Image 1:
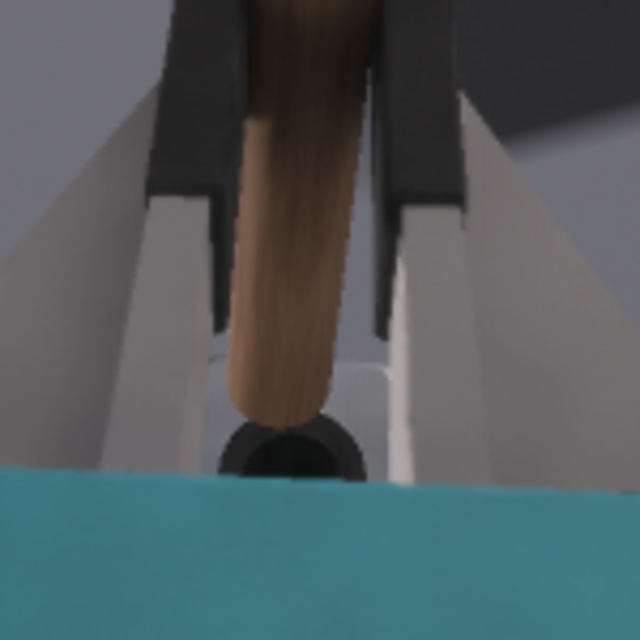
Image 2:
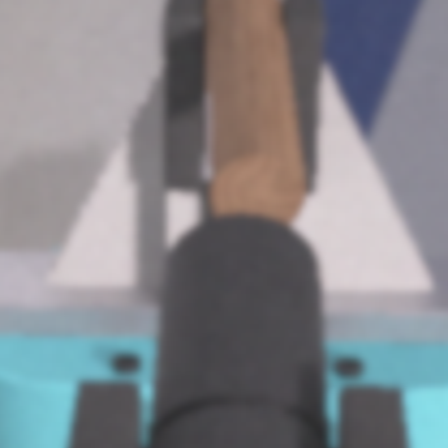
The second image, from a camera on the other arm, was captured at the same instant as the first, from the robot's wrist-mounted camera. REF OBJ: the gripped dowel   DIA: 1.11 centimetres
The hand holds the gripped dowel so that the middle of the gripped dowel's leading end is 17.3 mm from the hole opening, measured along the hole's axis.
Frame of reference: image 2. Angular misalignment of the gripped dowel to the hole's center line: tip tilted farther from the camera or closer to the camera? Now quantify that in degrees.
closer, 1°
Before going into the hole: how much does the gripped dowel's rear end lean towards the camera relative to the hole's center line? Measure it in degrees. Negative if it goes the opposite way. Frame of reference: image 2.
-1
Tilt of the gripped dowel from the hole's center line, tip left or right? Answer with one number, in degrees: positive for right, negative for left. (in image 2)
3
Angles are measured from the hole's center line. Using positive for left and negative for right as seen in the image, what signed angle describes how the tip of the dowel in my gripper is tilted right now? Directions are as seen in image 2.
-3°
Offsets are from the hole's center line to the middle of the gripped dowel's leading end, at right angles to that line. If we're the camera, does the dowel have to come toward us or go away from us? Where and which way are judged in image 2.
toward us
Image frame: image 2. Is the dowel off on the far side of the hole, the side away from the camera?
Yes
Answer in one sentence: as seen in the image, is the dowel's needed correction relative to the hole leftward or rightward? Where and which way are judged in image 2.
Its needed correction is leftward.
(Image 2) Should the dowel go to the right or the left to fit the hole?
It should go to the left.
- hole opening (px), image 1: (292, 473)
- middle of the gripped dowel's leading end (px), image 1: (278, 379)
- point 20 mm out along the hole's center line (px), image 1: (296, 354)
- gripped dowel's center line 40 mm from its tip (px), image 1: (305, 96)
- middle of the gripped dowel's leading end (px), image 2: (258, 196)
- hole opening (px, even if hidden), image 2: (242, 277)
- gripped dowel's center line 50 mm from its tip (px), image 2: (243, 14)
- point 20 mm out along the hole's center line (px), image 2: (243, 175)
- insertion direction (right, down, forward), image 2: [-0.01, 0.58, -0.81]
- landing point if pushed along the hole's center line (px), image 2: (258, 285)
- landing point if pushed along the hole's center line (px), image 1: (275, 482)
